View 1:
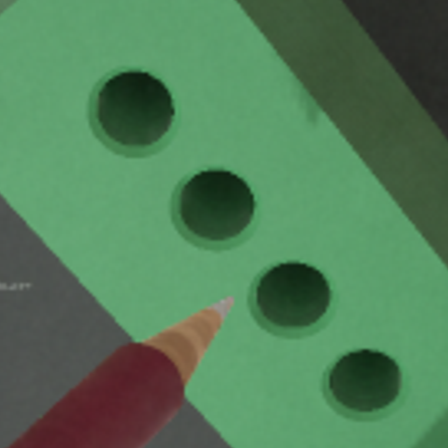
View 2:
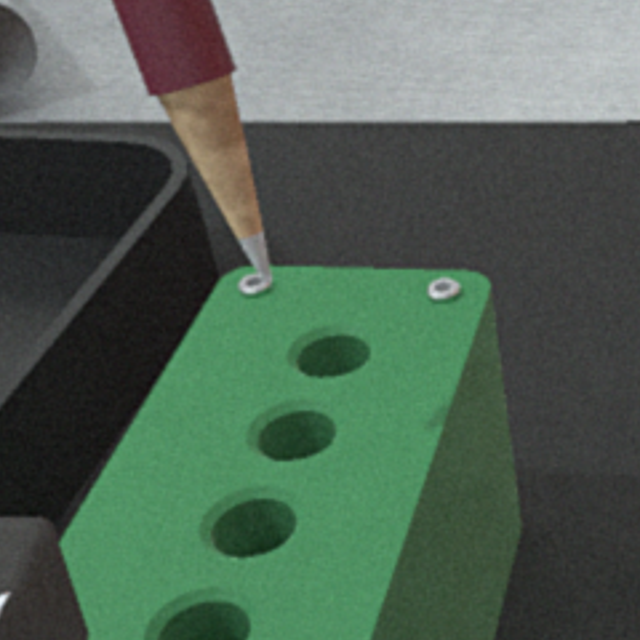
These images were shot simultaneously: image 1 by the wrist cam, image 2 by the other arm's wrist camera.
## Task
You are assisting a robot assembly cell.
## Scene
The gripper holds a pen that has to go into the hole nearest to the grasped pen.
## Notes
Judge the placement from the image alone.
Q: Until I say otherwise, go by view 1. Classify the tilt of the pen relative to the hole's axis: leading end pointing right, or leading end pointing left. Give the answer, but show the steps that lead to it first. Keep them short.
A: Leading end at (230, 299)
20 mm back along its center line: (143, 384)
If it were straight, that would be at (209, 400)
The difference has a component of 68.4 px left
At about 10.66 px/mm, that's 68.4 / 10.66 = 6.4 mm
Its rear end leans asin(6.4 / 20) = 19° that way, so its leading end points right
Answer: right
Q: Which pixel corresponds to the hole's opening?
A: (215, 208)
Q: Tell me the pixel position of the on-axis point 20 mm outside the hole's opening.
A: (195, 288)
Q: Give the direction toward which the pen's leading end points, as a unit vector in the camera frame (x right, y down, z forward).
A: [0.50, -0.51, 0.70]
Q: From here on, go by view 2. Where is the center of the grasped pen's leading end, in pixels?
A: (268, 281)
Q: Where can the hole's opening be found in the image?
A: (294, 429)
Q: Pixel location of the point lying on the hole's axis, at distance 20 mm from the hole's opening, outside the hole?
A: (254, 277)
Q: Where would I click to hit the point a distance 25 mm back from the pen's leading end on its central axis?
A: (171, 24)
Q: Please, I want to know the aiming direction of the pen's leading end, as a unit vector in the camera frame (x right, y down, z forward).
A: [0.25, 0.87, 0.42]
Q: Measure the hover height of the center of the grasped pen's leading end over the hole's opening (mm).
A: 21.5 mm
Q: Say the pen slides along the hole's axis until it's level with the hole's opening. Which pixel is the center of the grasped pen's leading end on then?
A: (311, 446)
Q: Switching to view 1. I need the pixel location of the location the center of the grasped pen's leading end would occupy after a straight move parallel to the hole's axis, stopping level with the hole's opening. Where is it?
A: (248, 212)
